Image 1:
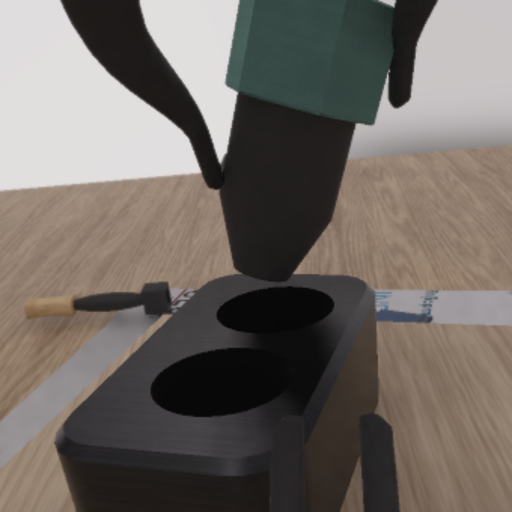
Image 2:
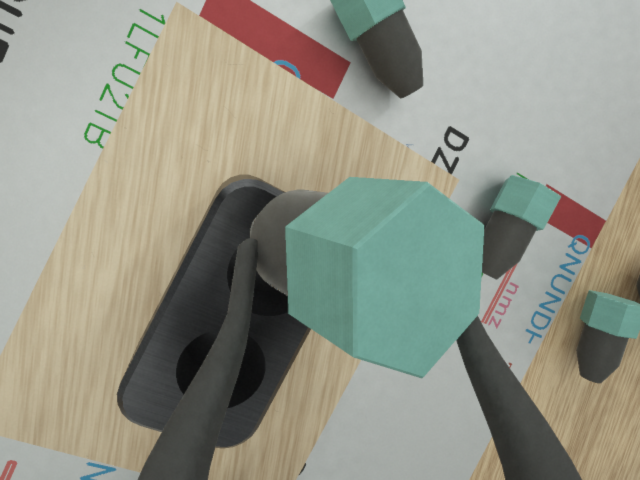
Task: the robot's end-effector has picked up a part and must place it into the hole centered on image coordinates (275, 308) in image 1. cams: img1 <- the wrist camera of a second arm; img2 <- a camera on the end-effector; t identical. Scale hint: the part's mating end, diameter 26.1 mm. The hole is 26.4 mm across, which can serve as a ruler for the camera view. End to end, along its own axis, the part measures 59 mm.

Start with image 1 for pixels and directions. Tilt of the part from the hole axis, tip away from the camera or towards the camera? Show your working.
If it were straight, the part would be seen about 71° from end-on
It's seen about 75° from end-on
Its rear end leans 75 - 71 = 4° away from the camera, so its tip points towards the camera
Answer: towards
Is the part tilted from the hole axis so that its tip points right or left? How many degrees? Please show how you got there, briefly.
Tip at [261, 272]
50 mm back along its center line: [312, 39]
If it were straight, that would be at [233, 33]
The difference has a component of 78.8 px right
At about 4.93 px/mm, that's 78.8 / 4.93 = 16.0 mm
Its rear end leans asin(16.0 / 50) = 19° that way, so its tip points left
Answer: 19° left
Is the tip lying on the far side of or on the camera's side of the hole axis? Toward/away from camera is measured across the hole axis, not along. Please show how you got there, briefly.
Image 1: tip at [261, 272], hole at [275, 308]
Image 2: tip at [272, 232], hole at [272, 274]
Let g be the gap along the axis, d the offset away from image 1's camera, and s the offset to the right in image 1
s ≈ -2.2 mm
In image 1 it looks 8.8 mm out along the axis: 0.93 g + 0.38 d = 8.8
In image 2 it looks -11.2 mm out along the axis: 0.3 g - 0.84 d + 0.45 s = -11.2
Solving: g = 3.9 mm, d = 13.6 mm
Answer: far side
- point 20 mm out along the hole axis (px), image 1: [265, 218]
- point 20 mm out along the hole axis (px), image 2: [281, 296]
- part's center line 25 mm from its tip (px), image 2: [318, 248]
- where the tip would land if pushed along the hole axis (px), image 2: [270, 229]
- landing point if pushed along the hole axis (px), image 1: [263, 287]
